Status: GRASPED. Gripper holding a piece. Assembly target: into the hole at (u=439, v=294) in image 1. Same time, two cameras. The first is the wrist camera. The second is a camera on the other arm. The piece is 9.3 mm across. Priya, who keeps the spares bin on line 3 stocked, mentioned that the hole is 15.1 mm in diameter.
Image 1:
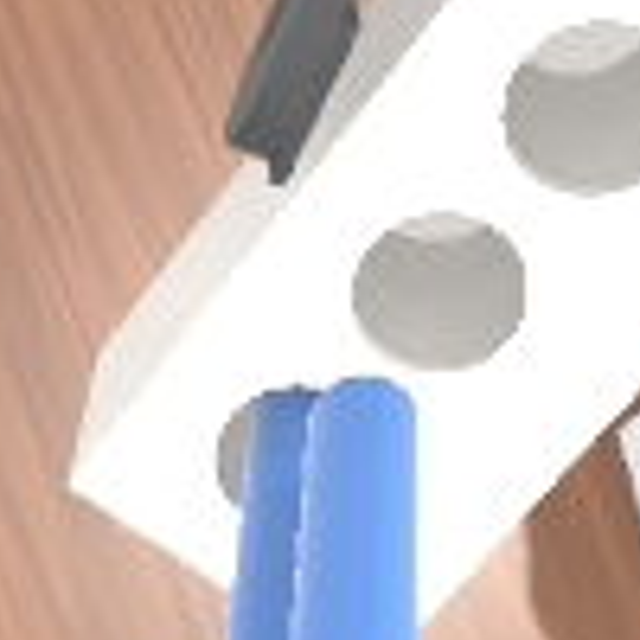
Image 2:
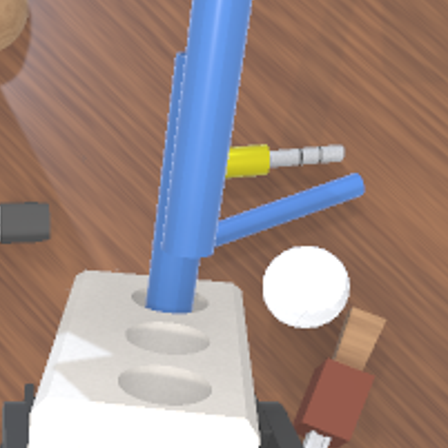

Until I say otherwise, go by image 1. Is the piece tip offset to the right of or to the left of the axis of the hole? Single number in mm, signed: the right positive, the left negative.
-6
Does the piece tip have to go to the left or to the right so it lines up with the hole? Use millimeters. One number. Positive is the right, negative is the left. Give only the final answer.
+6
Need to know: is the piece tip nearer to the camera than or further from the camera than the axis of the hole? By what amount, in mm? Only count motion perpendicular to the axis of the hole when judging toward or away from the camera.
5 mm further
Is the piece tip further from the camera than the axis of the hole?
Yes
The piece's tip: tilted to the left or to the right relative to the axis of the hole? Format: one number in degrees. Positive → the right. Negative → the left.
0
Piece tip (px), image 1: (363, 424)
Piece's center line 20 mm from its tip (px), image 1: (358, 539)
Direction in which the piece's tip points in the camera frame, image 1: [0.16, -0.57, 0.81]
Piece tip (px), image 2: (187, 249)
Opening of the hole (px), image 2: (167, 337)
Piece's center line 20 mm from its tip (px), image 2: (203, 136)
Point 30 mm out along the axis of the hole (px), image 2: (190, 170)
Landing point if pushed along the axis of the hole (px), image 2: (177, 322)
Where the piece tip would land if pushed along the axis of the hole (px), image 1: (367, 352)
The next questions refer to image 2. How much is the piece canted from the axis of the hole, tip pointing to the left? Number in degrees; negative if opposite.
0
